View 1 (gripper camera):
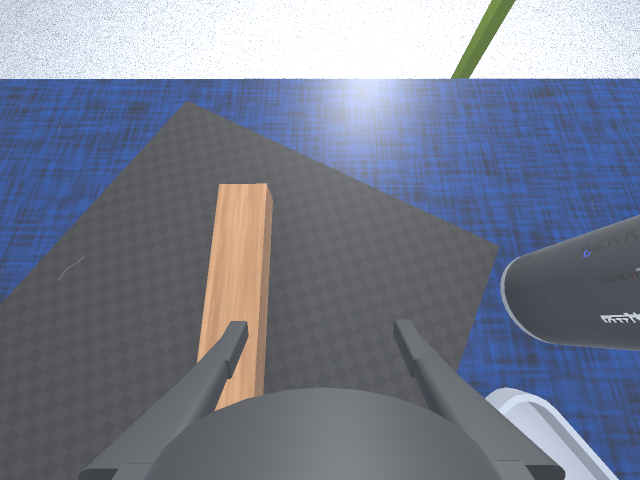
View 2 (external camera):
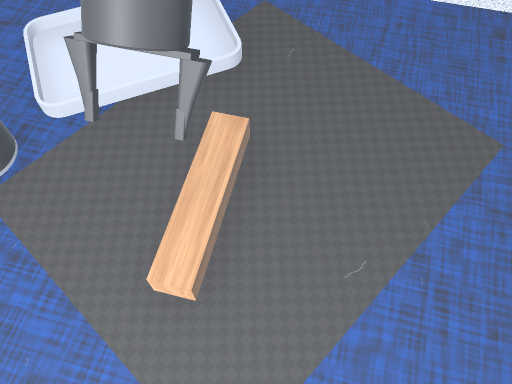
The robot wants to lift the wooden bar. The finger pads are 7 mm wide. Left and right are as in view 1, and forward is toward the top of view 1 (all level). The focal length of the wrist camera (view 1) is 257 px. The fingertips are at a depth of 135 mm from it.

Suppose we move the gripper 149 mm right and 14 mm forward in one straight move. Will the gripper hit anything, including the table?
Yes.

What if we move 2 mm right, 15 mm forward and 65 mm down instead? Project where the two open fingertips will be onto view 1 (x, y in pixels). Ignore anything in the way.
(274, 307) and (371, 306)

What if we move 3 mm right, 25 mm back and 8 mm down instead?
(253, 378) and (398, 377)

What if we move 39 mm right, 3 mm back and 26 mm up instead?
(323, 336) and (502, 335)

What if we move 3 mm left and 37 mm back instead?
(235, 409) and (394, 408)

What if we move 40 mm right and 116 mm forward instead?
(323, 144) and (437, 143)

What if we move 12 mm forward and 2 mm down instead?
(251, 306) and (390, 304)

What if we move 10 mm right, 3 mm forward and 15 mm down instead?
(272, 322) and (402, 321)
